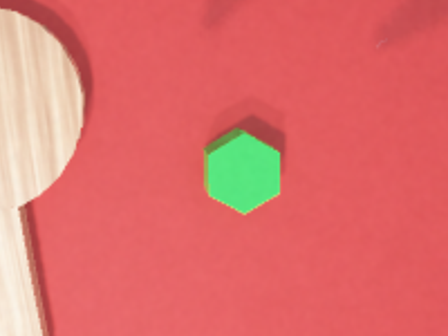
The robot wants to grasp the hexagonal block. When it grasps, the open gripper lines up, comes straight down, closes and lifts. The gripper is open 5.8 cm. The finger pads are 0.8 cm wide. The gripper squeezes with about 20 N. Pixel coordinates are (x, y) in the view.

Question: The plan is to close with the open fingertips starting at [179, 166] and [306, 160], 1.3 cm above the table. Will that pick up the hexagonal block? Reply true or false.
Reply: true
